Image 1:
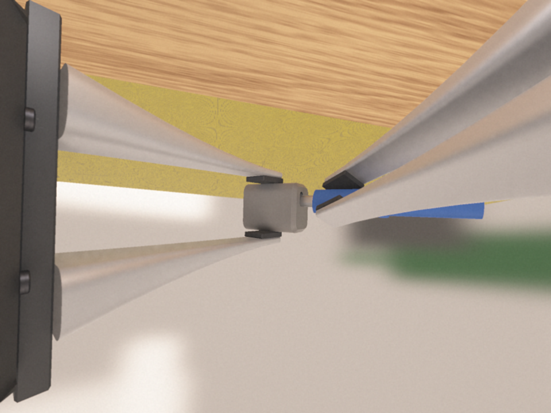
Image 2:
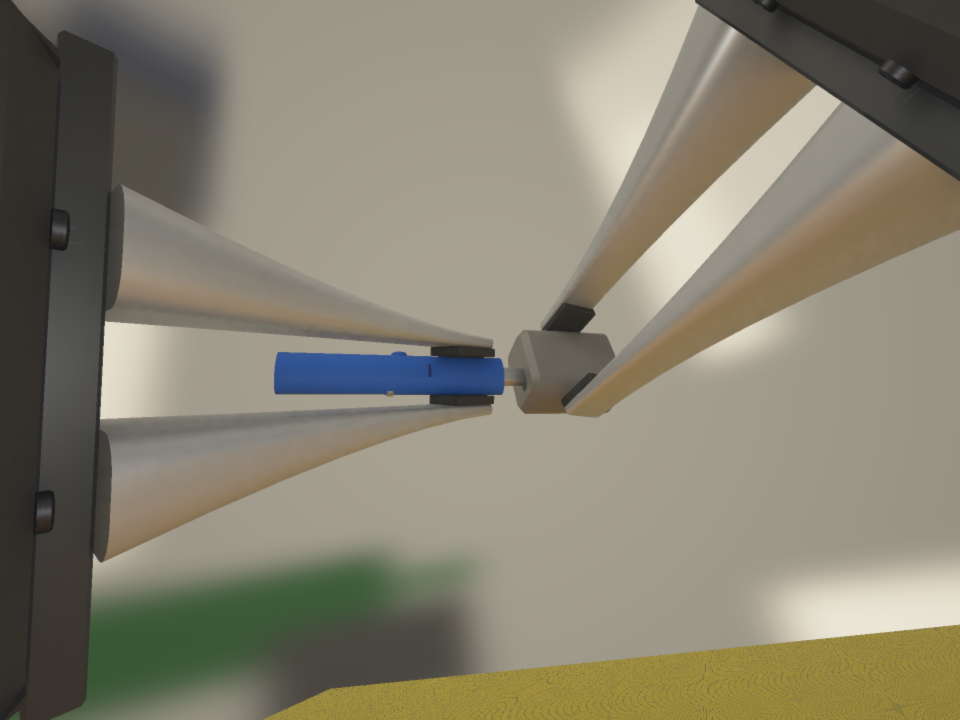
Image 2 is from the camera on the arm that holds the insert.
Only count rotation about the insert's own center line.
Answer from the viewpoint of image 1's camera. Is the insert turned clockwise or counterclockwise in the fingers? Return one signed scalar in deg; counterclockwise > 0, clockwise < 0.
20
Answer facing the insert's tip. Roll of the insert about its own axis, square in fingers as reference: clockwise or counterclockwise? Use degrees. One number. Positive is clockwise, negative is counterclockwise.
20
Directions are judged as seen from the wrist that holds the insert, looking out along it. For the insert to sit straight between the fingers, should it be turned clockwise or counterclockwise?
clockwise
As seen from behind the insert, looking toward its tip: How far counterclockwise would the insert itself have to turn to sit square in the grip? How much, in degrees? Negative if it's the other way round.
-20
